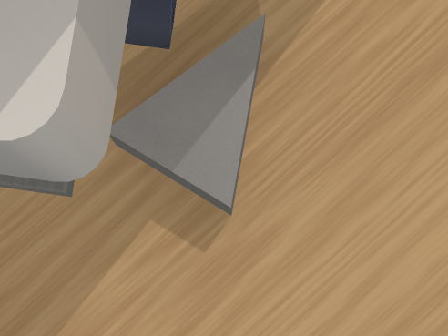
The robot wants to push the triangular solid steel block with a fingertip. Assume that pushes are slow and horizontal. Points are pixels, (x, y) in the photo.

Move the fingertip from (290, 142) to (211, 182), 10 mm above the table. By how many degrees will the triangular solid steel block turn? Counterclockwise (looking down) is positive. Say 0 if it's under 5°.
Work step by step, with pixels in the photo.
In the photo, it goes mostly left.
The center of mass is at (202, 124).
The push's line passes below the center of mass.
Pushing left, below the center of mass, turns it clockwise.
Answer: -27
